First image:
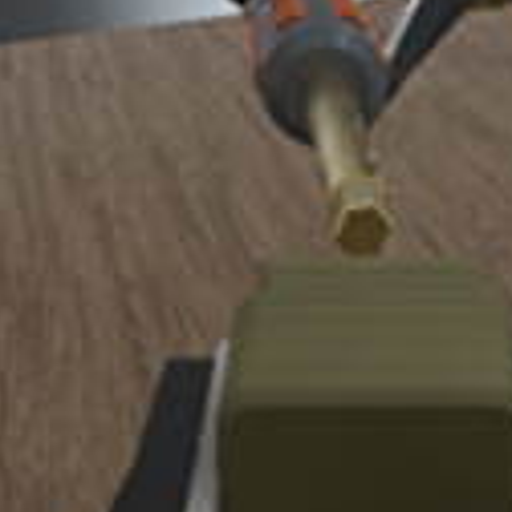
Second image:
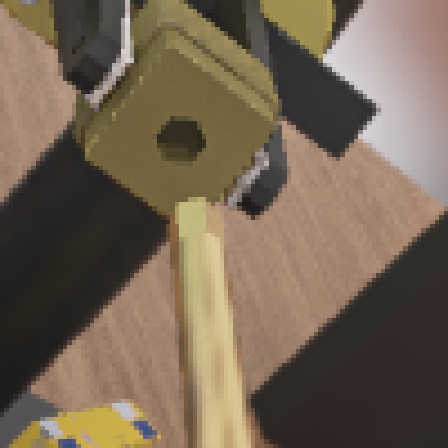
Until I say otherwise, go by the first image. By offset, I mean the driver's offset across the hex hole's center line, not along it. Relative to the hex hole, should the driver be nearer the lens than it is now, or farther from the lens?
Nearer
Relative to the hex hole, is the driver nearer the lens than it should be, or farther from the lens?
Farther
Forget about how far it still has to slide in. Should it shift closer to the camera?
Yes
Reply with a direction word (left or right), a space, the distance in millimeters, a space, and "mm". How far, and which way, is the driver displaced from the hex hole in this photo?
left 1.0 mm
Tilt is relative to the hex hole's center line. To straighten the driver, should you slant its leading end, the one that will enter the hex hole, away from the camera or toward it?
away
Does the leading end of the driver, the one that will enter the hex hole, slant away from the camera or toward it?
toward
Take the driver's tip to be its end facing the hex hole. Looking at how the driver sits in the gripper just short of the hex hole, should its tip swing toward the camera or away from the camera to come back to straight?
Its tip should swing 7° away from the camera.
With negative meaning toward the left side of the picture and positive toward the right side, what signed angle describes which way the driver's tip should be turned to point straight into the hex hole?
-5°
